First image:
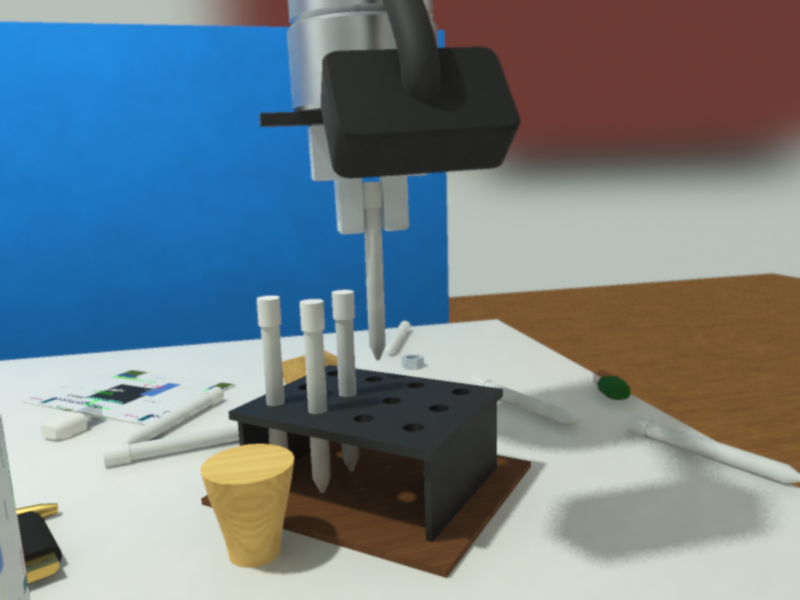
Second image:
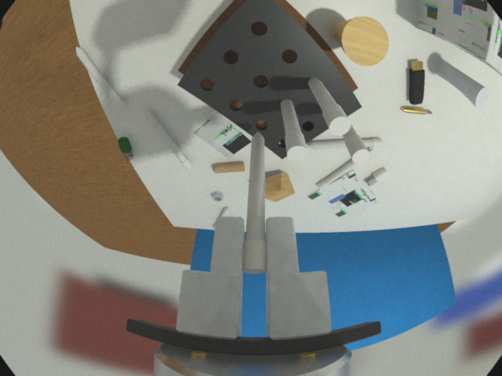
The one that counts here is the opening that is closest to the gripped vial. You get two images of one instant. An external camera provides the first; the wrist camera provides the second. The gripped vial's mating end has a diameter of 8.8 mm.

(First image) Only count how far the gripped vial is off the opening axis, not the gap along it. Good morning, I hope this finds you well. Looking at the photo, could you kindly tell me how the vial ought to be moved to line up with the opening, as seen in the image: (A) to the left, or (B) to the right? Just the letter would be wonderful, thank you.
A
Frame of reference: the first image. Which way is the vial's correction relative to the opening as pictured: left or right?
Left
